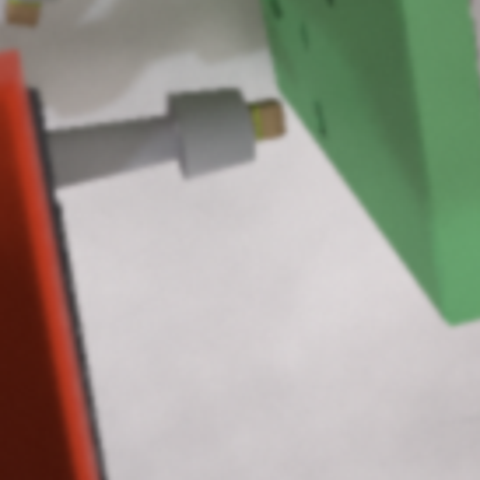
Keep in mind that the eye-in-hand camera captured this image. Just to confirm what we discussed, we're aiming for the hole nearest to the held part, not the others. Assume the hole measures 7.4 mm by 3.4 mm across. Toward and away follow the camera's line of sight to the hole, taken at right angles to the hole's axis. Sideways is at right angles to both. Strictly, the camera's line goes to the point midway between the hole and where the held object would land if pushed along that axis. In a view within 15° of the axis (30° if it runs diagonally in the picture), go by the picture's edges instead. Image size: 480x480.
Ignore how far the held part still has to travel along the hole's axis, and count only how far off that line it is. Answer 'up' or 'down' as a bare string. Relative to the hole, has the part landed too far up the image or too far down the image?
up

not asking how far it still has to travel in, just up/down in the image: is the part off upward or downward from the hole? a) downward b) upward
b

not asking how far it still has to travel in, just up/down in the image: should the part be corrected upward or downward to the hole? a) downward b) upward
a

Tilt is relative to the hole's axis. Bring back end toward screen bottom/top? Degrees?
Toward screen bottom, 3°
